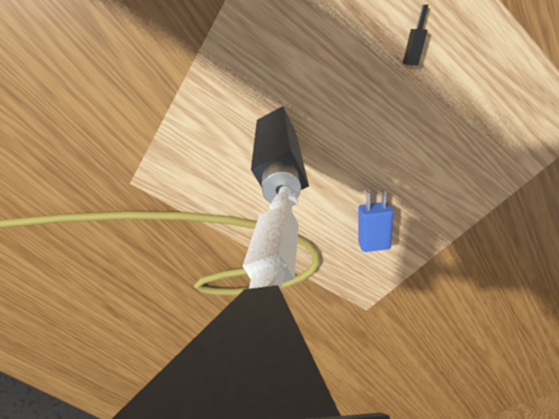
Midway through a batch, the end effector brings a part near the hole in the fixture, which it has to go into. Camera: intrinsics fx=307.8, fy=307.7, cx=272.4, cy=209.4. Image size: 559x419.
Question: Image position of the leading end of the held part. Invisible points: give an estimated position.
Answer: [284, 191]
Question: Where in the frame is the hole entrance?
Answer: [281, 190]
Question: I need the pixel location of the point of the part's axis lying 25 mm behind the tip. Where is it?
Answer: [279, 217]
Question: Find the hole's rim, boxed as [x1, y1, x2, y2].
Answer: [275, 184, 287, 195]
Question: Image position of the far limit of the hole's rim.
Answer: [281, 195]
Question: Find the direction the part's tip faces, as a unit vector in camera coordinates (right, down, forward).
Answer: [0.12, -0.45, 0.88]
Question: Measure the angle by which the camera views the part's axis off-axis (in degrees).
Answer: 24
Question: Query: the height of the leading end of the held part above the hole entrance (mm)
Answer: 0.5
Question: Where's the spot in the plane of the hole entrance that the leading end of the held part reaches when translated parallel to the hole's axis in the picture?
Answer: [284, 190]
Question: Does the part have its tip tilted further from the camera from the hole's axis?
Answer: yes
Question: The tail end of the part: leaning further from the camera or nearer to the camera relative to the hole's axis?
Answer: nearer
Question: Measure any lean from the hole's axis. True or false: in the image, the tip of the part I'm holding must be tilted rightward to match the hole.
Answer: False
